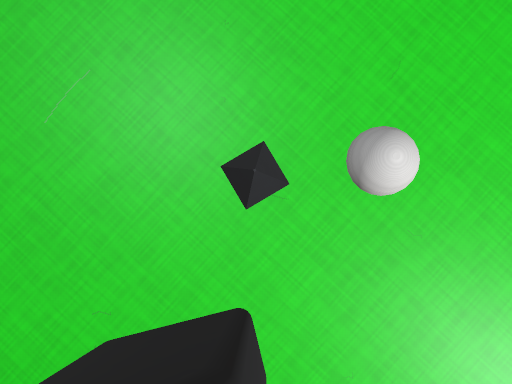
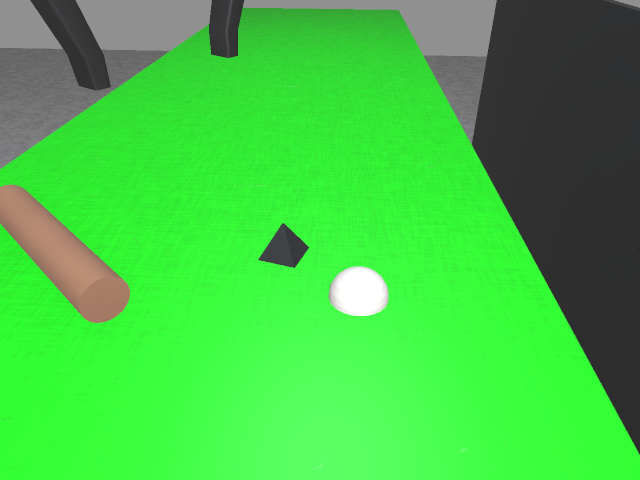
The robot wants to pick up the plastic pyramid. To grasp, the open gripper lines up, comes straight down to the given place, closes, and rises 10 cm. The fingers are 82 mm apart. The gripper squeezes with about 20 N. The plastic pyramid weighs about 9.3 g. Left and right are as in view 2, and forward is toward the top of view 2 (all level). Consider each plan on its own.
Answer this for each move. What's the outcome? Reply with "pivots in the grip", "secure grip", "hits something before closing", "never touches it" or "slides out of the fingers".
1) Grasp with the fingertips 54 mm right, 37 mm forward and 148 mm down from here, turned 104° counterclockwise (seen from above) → slides out of the fingers
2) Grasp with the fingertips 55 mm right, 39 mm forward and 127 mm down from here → never touches it
